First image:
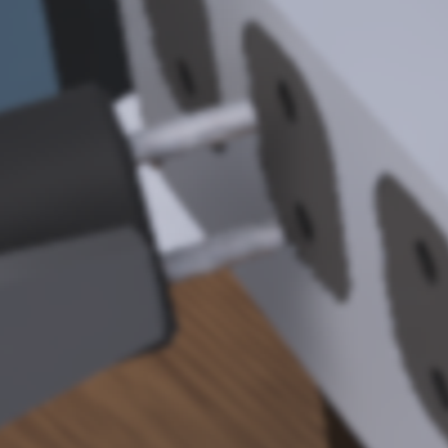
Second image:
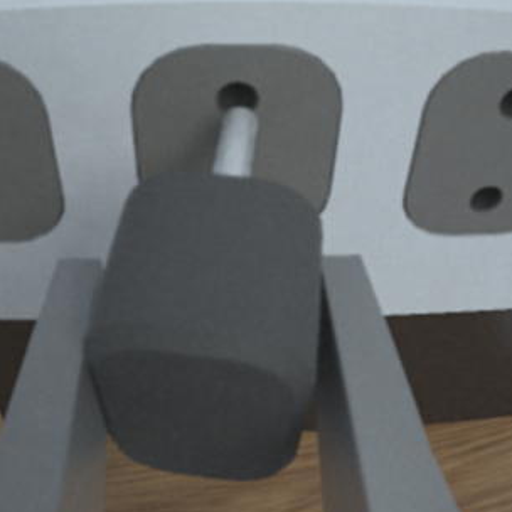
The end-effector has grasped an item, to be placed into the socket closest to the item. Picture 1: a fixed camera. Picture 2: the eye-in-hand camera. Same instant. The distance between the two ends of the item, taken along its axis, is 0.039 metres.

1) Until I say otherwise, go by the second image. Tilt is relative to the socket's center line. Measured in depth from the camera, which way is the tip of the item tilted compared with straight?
Toward the camera
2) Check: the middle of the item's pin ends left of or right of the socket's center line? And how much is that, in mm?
right, 0.3 mm
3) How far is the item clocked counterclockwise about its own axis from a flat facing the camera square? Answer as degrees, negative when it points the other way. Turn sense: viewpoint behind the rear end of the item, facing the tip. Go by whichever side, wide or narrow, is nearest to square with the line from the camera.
6
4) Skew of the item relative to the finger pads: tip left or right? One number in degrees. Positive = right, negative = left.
9
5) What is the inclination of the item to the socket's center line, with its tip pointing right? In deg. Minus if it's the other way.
9
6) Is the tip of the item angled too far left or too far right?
Too far right
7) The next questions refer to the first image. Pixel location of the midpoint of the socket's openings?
(295, 162)
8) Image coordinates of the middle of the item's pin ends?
(270, 173)
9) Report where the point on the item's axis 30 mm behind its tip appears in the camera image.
(39, 244)
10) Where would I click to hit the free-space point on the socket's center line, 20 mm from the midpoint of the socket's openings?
(149, 213)
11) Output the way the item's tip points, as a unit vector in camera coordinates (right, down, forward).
[0.92, -0.28, 0.26]
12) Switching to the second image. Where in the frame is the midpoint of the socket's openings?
(236, 154)
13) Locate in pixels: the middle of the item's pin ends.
(239, 170)
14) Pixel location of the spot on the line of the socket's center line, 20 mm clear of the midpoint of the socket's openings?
(242, 256)
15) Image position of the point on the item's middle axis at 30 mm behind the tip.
(208, 355)
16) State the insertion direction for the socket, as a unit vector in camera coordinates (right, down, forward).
[-0.01, -0.69, 0.72]
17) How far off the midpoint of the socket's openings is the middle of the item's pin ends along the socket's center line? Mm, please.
3.7 mm
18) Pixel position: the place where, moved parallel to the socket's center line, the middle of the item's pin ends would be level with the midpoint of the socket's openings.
(238, 153)
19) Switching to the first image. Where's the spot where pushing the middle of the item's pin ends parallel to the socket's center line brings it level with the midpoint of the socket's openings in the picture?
(296, 163)
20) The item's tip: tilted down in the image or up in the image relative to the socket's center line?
down
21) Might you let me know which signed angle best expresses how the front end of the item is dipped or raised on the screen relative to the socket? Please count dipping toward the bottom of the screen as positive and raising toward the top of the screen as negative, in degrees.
+2°
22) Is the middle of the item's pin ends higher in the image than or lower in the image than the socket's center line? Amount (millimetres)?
lower, 0.2 mm
